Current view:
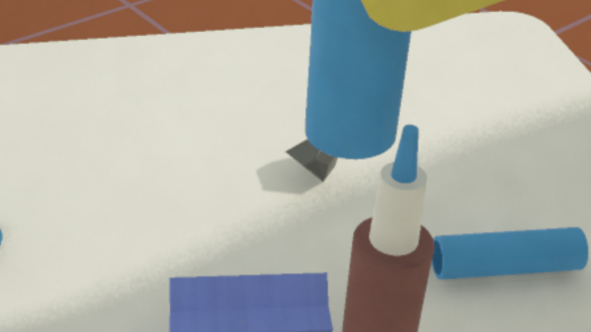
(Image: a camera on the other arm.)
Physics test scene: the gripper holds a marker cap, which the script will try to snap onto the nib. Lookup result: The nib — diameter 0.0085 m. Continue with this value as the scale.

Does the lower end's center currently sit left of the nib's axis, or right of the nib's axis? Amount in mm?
Left, 9 mm
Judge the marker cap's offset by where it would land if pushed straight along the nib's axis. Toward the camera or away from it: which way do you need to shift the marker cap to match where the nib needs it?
Away
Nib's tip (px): (411, 128)
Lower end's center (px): (350, 133)
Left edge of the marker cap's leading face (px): (304, 127)
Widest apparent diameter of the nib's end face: 16 px
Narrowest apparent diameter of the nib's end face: 9 px
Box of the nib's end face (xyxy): [402, 124, 419, 133]
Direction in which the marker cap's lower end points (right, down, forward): [-0.04, 0.78, 0.62]
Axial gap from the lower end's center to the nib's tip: 13 mm
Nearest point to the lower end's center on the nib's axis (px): (421, 59)
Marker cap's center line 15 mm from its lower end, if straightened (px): (360, 32)
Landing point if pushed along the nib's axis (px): (342, 206)
